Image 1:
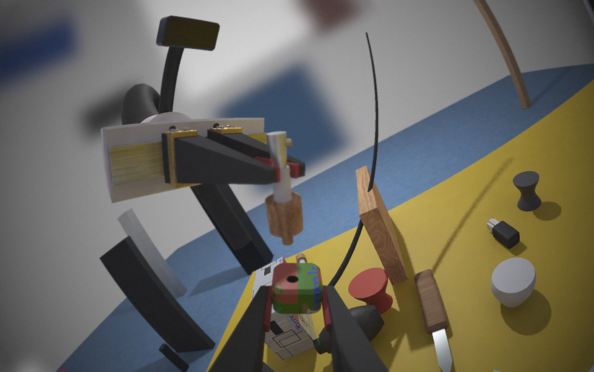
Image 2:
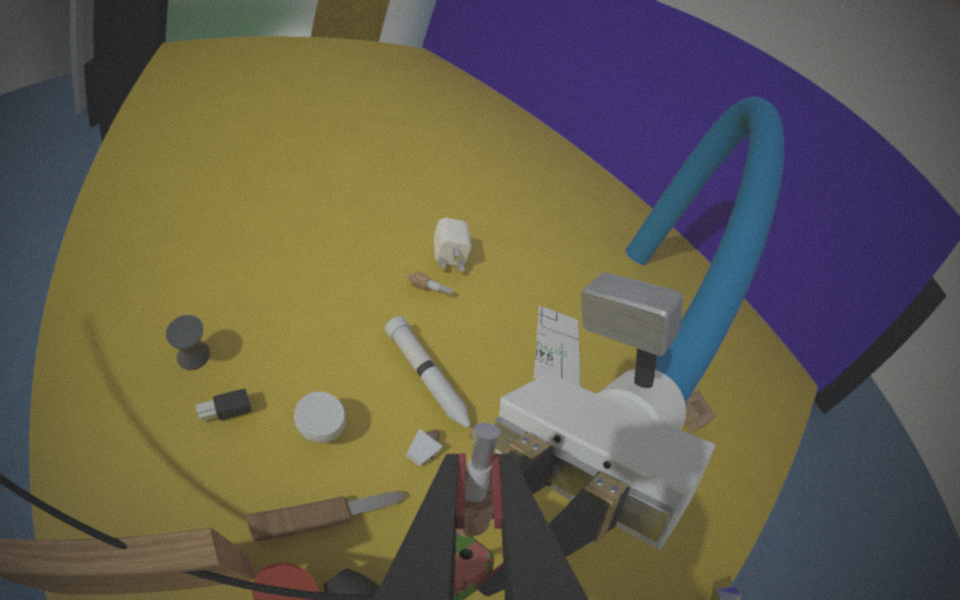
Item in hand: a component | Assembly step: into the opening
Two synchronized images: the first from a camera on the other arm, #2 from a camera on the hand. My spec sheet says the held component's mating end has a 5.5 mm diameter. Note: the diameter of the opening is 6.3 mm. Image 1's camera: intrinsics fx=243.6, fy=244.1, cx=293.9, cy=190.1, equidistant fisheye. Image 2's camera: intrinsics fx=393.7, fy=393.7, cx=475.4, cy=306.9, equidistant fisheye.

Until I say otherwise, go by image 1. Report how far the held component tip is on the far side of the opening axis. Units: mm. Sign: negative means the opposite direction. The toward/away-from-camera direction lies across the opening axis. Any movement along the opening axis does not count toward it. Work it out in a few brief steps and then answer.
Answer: Image 1: tip at [287, 242], opening at [292, 279]
Image 2: tip at [465, 532], opening at [466, 554]
Let g be the gap along the axis, d the offset away from image 1's camera, and s the offset to the right in image 1
s ≈ -2.1 mm
In image 1 it looks 17.7 mm out along the axis: 0.79 g + 0.62 d + 0.01 s = 17.7
In image 2 it looks 9.0 mm out along the axis: 0.57 g - 0.58 d + 0.58 s = 9.0
Solving: g = 20.5 mm, d = 2.5 mm
Answer: 2.5
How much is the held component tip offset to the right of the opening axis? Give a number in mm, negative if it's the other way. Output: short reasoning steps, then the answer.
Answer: Tip at [287, 242], opening at [292, 279]
Gap along the axis ≈ 20.5 mm
Pushed straight in, it lands at [288, 276]
Its miss has a component of 4.1 px left
Scale that way ≈ 1.93 px/mm
Offset = 4.1 / 1.93 = 2.1 mm
Answer: -2.1
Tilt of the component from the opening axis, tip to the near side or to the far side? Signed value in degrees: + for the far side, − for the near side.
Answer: 4
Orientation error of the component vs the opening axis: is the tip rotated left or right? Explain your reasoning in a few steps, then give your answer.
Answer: Tip at [287, 242]
50 mm back along its center line: [276, 138]
If it were straight, that would be at [286, 136]
The difference has a component of 9.8 px left
At about 2.41 px/mm, that's 9.8 / 2.41 = 4.1 mm
Its back end leans asin(4.1 / 50) = 5° that way, so its tip points right
Answer: right
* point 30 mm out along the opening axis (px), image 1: [292, 227]
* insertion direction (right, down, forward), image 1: [0.00, 0.95, 0.30]
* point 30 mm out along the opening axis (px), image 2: [467, 510]
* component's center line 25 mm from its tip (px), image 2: [474, 490]
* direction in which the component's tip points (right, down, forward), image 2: [-0.14, 0.93, 0.34]
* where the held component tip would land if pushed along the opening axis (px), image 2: [465, 560]
